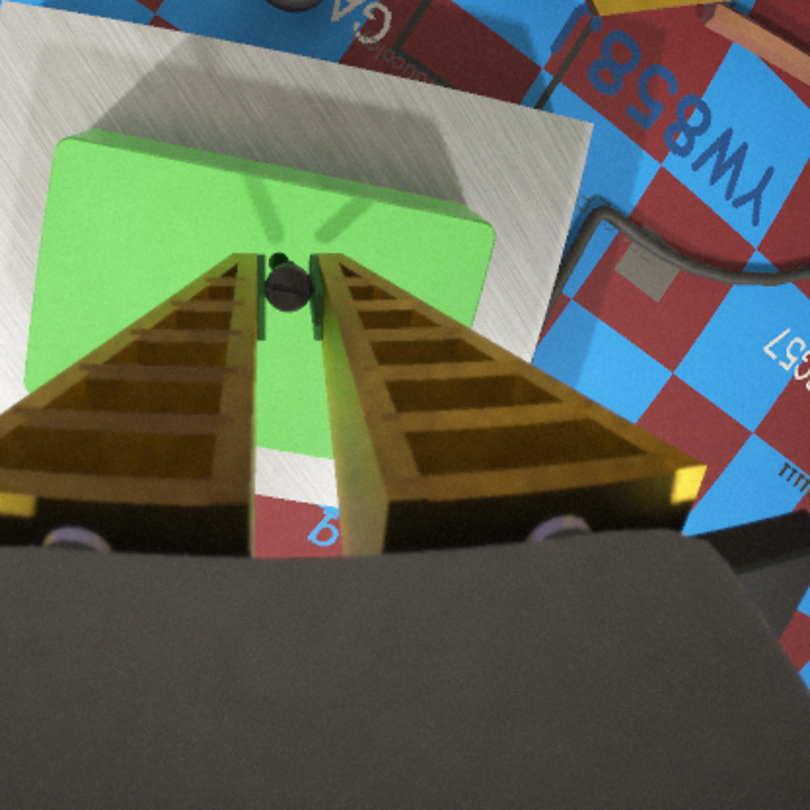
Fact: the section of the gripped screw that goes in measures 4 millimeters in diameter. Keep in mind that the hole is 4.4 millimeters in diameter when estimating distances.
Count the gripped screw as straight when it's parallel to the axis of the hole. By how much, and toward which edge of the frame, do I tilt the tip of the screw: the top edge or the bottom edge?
9° toward the top edge

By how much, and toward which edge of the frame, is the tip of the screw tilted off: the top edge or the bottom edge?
9° toward the bottom edge

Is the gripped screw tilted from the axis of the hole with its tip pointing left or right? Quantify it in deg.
Right, 1°

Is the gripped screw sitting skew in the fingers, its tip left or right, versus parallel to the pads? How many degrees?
Right, 2°

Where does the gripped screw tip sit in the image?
(288, 270)

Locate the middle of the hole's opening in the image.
(278, 262)

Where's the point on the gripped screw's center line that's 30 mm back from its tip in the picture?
(288, 288)

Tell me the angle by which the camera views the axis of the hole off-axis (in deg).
14°

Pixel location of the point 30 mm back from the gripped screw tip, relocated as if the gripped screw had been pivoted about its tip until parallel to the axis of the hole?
(291, 318)

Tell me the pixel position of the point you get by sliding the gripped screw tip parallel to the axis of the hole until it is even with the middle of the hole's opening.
(288, 263)

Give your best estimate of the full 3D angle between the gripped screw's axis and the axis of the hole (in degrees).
9°
